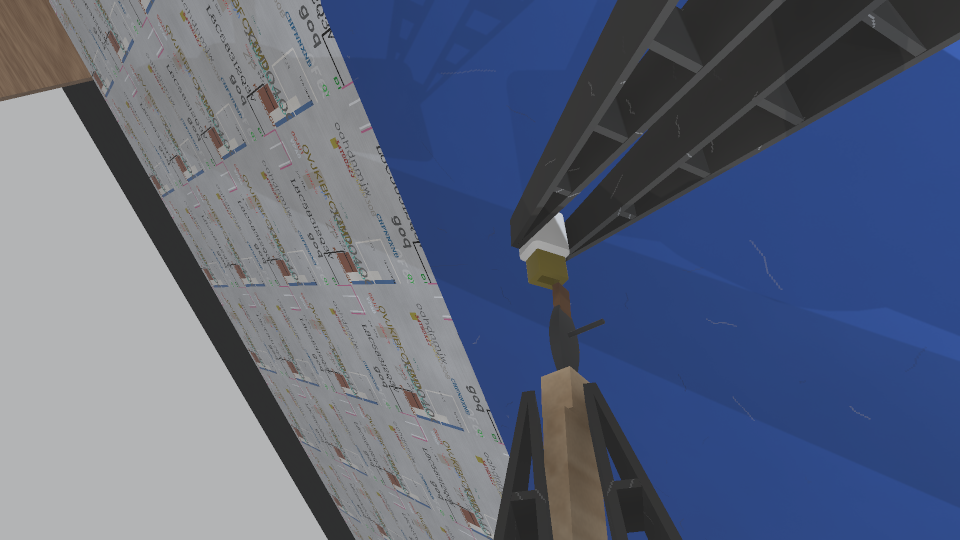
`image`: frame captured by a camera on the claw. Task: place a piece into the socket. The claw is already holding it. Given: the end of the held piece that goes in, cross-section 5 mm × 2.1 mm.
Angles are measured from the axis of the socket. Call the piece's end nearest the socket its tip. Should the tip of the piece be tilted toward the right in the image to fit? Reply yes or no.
no

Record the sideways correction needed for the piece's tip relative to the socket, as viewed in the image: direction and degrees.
Left, 4°

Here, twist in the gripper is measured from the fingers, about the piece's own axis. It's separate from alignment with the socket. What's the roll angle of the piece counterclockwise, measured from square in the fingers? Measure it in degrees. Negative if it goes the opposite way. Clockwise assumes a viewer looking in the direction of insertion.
+29

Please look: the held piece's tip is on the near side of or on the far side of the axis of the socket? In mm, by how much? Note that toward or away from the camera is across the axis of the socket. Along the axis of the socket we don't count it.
far side, 2.2 mm

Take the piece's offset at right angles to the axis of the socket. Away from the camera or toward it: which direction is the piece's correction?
Toward the camera.

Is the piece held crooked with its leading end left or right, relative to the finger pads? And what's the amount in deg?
right, 5 degrees

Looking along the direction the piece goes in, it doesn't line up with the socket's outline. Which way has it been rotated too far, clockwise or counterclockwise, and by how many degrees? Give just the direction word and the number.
clockwise 24

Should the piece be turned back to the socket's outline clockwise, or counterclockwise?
counterclockwise

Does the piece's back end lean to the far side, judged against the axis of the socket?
no

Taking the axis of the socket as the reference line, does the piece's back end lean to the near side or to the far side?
near side
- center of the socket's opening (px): (548, 280)
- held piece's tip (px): (560, 288)
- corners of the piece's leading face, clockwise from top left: (552, 284), (558, 281), (569, 291), (562, 294)
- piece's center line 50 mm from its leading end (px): (573, 473)
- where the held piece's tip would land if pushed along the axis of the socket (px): (559, 284)
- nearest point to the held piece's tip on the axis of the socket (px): (549, 284)
